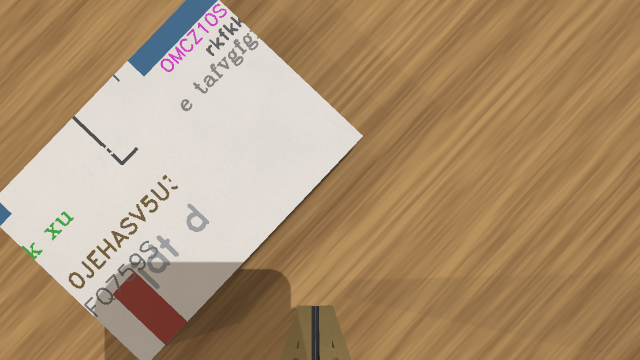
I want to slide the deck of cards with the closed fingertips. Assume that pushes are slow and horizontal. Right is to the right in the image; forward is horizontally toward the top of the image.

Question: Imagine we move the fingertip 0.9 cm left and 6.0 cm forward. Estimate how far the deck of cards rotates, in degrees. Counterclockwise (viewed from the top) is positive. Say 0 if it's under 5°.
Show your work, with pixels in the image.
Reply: The push goes from (315, 311) to (285, 115).
In the image, it goes mostly up.
The center of mass is at (181, 174).
The push's line passes right of the center of mass.
Pushing up, right of the center of mass, turns it counterclockwise.
Answer: 27
